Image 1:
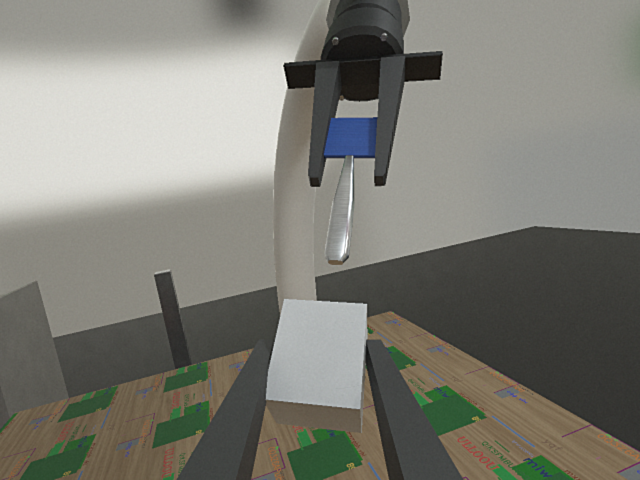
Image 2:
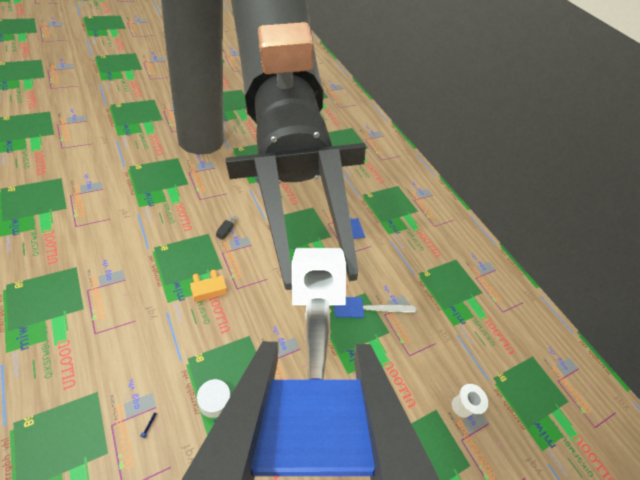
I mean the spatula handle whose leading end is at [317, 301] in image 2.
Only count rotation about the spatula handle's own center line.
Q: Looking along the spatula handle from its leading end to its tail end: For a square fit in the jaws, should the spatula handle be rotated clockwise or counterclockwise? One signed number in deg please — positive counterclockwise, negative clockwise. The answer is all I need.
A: 2.1
